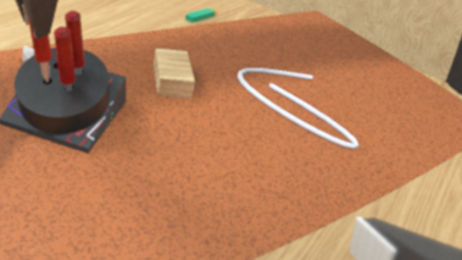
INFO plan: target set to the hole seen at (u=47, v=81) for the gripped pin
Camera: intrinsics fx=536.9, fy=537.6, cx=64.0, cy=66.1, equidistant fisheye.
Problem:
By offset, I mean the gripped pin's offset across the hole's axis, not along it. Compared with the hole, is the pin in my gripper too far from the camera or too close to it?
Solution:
It's too close to the camera.
